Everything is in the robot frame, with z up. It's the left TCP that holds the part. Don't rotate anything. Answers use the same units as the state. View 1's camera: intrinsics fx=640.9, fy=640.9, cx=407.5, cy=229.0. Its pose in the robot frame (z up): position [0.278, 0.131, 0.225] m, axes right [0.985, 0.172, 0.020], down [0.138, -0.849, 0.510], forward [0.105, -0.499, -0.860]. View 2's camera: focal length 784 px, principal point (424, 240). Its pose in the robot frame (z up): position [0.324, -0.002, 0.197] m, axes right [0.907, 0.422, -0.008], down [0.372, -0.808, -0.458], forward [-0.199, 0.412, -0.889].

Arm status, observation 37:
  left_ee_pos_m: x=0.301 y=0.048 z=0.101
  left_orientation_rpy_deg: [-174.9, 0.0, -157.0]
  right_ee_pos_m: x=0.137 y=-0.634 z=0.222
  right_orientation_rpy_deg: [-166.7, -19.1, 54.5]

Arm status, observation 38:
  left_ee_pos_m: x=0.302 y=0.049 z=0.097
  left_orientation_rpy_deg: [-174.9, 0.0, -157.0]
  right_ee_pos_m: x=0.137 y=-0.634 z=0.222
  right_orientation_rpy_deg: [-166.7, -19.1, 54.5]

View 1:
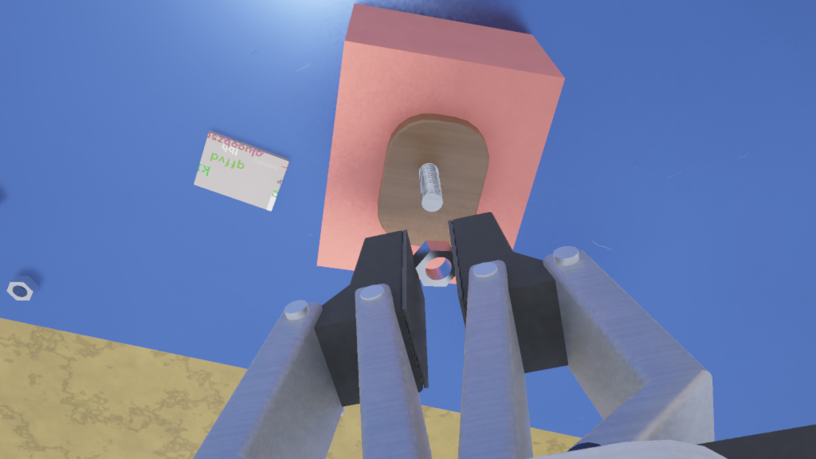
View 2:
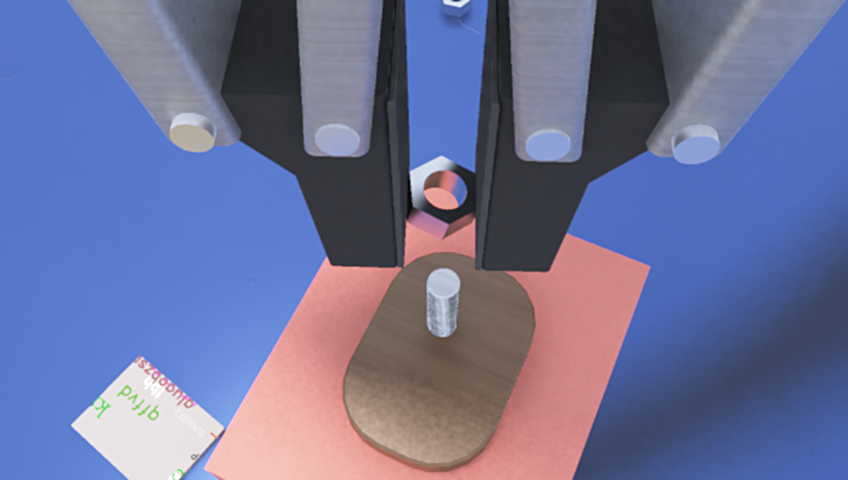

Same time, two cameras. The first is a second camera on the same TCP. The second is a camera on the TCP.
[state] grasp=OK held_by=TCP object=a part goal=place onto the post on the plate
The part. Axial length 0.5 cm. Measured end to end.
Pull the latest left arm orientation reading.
[-174.9, 0.0, -157.0]
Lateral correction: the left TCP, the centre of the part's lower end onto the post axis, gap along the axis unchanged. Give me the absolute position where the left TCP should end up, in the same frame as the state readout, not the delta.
x=0.303 y=0.050 z=0.097
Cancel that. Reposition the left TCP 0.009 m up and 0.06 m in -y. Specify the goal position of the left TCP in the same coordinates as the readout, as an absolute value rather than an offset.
x=0.302 y=-0.011 z=0.106
